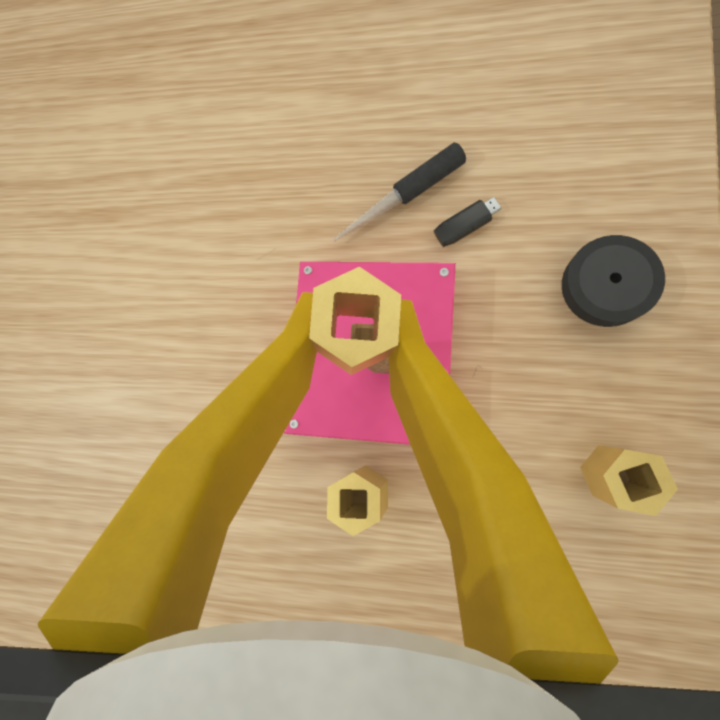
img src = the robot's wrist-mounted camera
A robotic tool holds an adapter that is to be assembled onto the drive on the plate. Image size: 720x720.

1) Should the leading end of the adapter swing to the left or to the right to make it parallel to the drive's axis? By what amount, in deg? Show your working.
Leading end at [354, 335]
30 mm back along its center line: [355, 318]
If it were straight, that would be at [334, 315]
The difference has a component of 20.6 px to the right
At about 3.41 px/mm, that's 20.6 / 3.41 = 6.0 mm
Its back end leans asin(6.0 / 30) = 12° that way, so its leading end points to the left
Final answer: right, 12°

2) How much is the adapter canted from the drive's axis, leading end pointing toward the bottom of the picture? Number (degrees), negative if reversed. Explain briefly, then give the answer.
Leading end at [354, 335]
30 mm back along its center line: [355, 318]
If it were straight, that would be at [334, 315]
The difference has a component of 3.1 px toward the bottom of the picture
At about 3.41 px/mm, that's 3.1 / 3.41 = 0.9 mm
Its back end leans asin(0.9 / 30) = 2° that way, so its leading end points toward the top of the picture
Final answer: -2

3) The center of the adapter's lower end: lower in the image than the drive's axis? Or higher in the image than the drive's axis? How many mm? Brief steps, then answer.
Leading end at [354, 335], drive at [366, 339]
Gap along the axis ≈ 7.1 mm
Pushed straight on, it lands at [357, 338]
Its miss has a component of 1.5 px toward the top of the picture
Scale that way ≈ 2.68 px/mm
Offset = 1.5 / 2.68 = 0.6 mm
Final answer: higher, 0.6 mm

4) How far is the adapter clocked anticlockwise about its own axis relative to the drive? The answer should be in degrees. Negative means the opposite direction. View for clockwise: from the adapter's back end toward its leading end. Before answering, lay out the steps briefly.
Across its leading end, its midline runs from [319, 332] to [389, 337]
Matched to the drive, that would run from [319, 332] to [389, 337]
So it's rolled about 0°
Final answer: 0

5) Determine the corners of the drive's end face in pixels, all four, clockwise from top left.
[353, 325], [381, 326], [379, 354], [351, 353]

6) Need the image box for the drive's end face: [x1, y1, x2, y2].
[351, 325, 381, 354]

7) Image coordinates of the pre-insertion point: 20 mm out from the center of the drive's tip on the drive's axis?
[355, 329]
